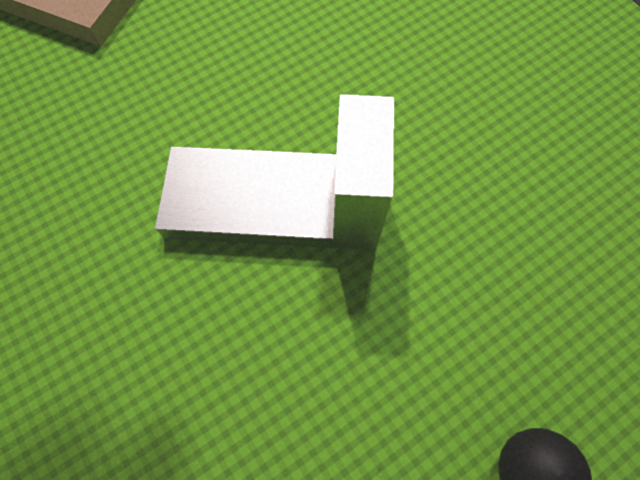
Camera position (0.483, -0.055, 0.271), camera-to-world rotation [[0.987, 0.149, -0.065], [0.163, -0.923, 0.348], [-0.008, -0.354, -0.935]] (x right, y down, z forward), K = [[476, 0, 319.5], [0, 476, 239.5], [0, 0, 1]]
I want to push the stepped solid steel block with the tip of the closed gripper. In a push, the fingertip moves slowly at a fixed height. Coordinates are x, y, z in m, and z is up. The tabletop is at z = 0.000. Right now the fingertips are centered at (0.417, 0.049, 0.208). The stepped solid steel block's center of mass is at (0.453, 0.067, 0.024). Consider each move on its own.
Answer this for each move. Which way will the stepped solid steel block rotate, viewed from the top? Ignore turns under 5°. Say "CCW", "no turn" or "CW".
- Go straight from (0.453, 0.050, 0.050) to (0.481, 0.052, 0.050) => CCW
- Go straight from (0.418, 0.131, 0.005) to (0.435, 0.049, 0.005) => CCW
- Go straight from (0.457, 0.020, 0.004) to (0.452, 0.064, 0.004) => no turn
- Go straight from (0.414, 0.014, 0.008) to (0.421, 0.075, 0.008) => CW
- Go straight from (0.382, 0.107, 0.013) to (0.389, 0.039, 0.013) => CCW
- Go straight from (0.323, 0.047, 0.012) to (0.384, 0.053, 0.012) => no turn
